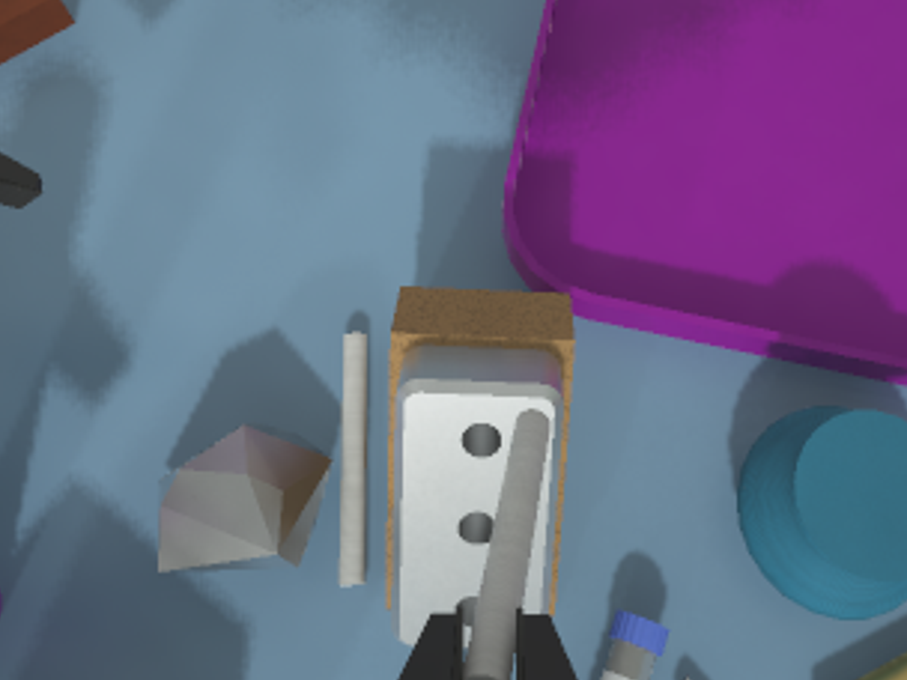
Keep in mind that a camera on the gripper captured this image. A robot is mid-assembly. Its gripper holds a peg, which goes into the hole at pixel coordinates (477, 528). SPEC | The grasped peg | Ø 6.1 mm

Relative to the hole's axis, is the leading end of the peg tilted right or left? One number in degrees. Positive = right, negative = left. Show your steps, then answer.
Leading end at [533, 424]
50 mm back along its center line: [493, 639]
If it were straight, that would be at [539, 641]
The difference has a component of 46.3 px left
At about 7.78 px/mm, that's 46.3 / 7.78 = 6.0 mm
Its back end leans asin(6.0 / 50) = 7° that way, so its leading end points right
Answer: 7
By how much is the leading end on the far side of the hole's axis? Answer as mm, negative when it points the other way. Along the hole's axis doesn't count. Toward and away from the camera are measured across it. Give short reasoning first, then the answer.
Leading end at [533, 424], hole at [477, 528]
Gap along the axis ≈ 29.6 mm
Pushed straight in, it lands at [530, 340]
Its miss has a component of 188.6 px closer to the camera
Scale that way ≈ 4.29 px/mm
Offset = 188.6 / 4.29 = 44.0 mm
Answer: -44.0
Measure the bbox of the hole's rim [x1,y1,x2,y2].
[457, 511, 497, 544]
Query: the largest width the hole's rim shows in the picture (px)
39 px
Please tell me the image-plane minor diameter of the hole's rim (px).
33 px
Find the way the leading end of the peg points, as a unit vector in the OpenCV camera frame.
[0.12, -0.31, 0.94]
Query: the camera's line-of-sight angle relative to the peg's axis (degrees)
33°
